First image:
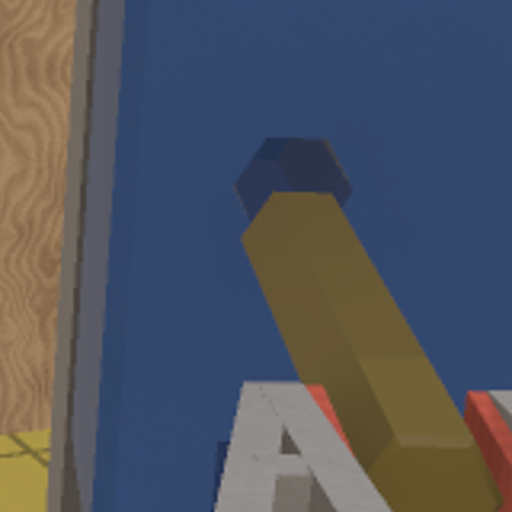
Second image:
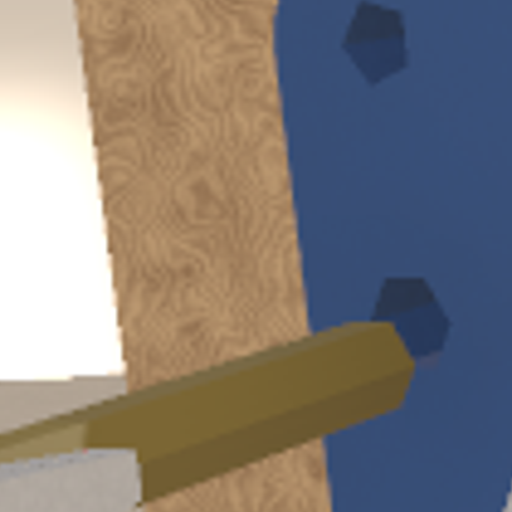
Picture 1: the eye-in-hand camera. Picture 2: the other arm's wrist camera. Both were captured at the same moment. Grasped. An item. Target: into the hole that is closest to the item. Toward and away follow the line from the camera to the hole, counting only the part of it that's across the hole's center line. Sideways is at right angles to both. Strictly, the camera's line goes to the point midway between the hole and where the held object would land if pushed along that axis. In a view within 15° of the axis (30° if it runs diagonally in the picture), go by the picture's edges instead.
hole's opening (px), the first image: (293, 189)
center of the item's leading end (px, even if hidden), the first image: (297, 238)
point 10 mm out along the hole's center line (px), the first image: (310, 221)
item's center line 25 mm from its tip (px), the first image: (345, 334)
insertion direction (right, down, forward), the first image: [0.01, -0.31, 0.95]
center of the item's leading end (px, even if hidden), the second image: (380, 362)
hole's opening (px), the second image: (409, 323)
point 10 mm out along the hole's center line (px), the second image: (347, 344)
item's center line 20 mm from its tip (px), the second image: (245, 409)
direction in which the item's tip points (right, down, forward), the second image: [0.64, -0.17, 0.75]
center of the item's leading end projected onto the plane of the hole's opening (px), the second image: (412, 351)
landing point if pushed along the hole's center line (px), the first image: (288, 221)
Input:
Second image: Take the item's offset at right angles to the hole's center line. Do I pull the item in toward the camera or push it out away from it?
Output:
Pull it in toward the camera, 0.9 mm.
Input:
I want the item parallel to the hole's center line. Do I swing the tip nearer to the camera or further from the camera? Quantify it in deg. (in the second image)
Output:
0°
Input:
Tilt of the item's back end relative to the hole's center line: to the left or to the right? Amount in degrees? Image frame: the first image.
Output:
0°
